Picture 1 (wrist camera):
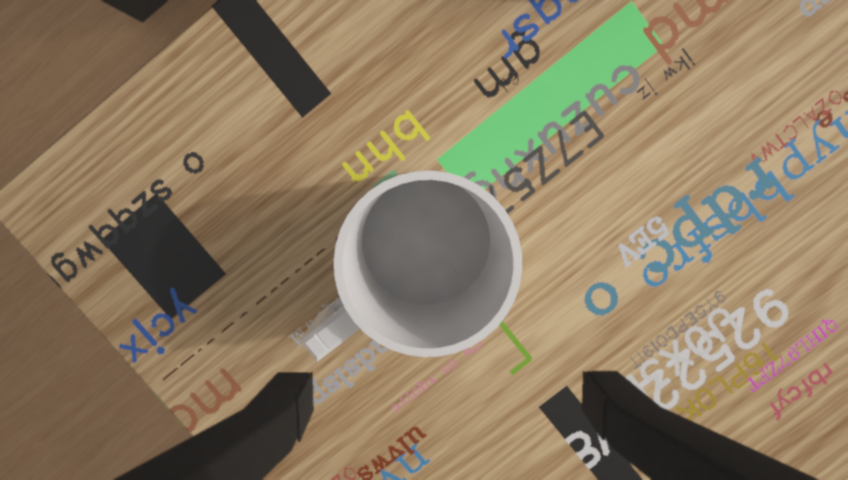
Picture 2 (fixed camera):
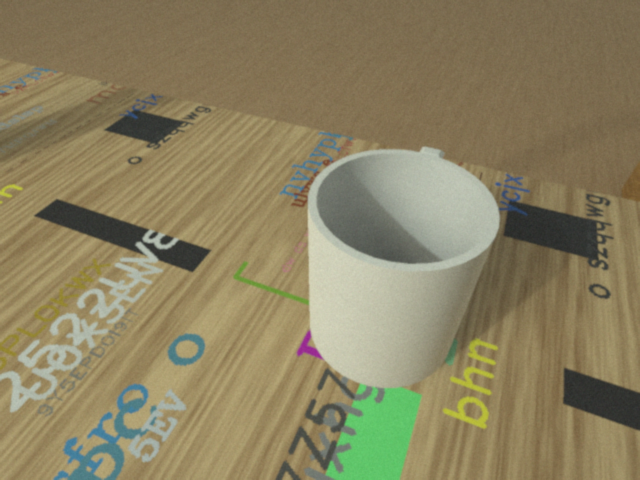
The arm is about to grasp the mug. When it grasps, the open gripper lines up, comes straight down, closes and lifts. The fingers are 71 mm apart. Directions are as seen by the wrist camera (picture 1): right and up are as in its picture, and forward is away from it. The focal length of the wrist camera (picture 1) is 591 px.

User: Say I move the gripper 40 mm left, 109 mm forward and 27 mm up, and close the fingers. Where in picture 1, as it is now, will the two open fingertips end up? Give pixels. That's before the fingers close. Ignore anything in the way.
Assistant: [269, 268] and [427, 268]

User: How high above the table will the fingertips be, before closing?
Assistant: 60 mm

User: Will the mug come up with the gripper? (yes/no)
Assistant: yes

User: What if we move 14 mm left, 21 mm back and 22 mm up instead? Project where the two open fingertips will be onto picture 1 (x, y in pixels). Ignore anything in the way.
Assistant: [236, 319] and [547, 318]

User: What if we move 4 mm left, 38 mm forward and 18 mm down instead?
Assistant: [322, 417] and [538, 416]

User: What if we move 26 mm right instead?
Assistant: [410, 391] and [678, 390]

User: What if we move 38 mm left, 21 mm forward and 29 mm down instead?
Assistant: [199, 471] and [435, 469]

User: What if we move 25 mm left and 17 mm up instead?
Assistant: [217, 326] and [486, 325]

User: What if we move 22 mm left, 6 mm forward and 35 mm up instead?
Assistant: [238, 258] and [497, 257]

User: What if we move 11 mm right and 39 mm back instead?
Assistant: [333, 442] and [691, 440]

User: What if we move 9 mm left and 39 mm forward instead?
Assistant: [306, 361] and [521, 360]
